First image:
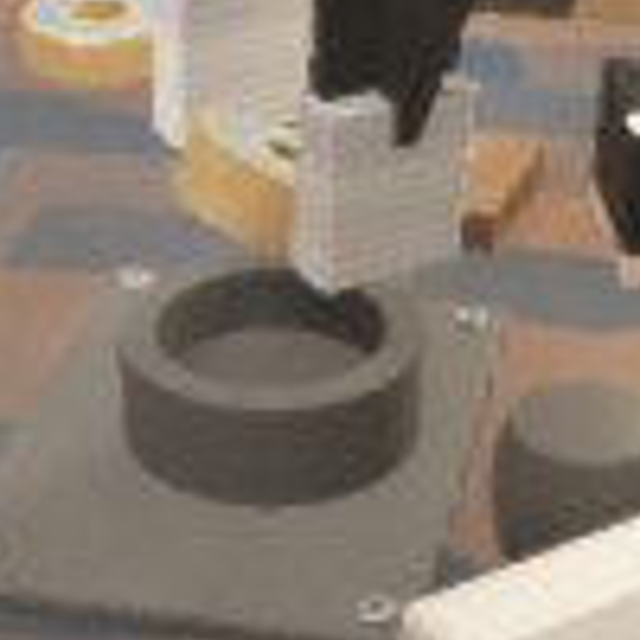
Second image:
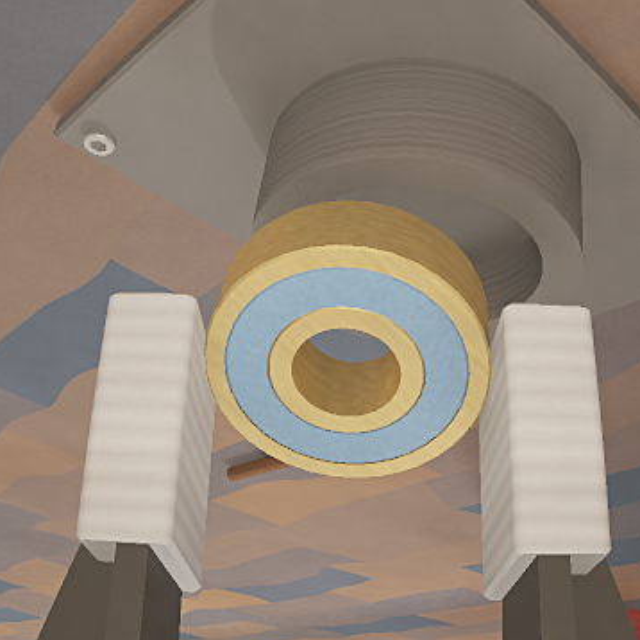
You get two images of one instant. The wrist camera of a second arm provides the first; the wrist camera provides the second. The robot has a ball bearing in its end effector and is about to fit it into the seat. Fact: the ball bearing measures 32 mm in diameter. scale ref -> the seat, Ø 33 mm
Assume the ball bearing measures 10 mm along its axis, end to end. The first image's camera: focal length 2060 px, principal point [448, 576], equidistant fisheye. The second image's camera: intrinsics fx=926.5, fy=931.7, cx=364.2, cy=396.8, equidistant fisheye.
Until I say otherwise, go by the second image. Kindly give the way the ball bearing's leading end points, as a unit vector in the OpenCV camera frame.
[0.07, -0.63, 0.78]
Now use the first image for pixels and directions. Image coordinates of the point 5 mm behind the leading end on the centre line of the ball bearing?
[289, 193]
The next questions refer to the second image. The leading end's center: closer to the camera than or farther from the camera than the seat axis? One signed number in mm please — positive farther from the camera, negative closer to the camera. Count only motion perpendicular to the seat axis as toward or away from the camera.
-4.6
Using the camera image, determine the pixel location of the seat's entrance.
[415, 265]
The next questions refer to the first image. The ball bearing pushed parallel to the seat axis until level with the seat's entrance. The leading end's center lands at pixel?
[275, 296]
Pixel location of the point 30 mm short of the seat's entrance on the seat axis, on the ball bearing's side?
[270, 133]
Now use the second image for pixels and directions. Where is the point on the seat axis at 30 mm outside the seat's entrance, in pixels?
[394, 485]
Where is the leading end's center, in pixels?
[353, 321]
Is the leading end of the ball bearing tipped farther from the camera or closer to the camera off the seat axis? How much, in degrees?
26° farther
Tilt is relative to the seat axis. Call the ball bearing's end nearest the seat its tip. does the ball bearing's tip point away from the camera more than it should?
yes
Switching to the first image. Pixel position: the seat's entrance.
[271, 326]
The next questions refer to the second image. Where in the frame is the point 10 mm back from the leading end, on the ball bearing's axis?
[346, 372]
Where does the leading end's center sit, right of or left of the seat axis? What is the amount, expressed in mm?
6.9 mm left
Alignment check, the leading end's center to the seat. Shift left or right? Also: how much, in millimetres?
6.9 mm right
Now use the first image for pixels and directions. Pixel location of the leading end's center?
[275, 224]
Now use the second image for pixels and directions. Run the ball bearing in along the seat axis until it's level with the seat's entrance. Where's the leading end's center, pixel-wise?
[363, 239]
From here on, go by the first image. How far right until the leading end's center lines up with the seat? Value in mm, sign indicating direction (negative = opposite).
-0.7
